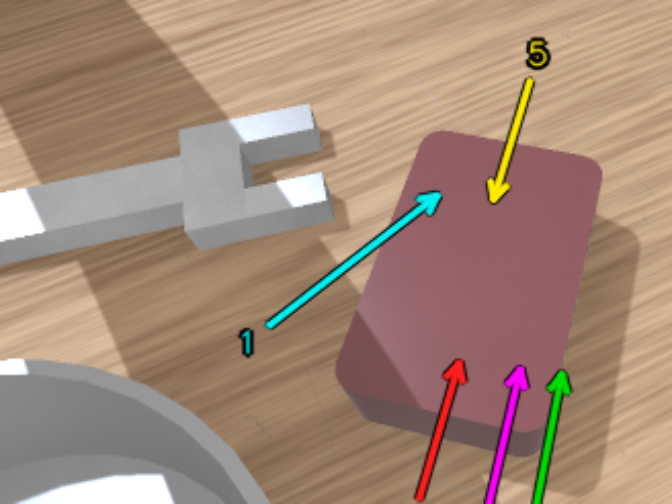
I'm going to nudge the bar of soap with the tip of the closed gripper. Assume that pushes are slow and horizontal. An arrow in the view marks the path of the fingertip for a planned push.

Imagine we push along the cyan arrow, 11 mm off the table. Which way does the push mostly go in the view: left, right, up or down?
right

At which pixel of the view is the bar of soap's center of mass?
[480, 285]

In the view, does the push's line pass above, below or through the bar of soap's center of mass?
Above it

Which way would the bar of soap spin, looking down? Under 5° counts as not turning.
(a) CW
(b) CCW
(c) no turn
a
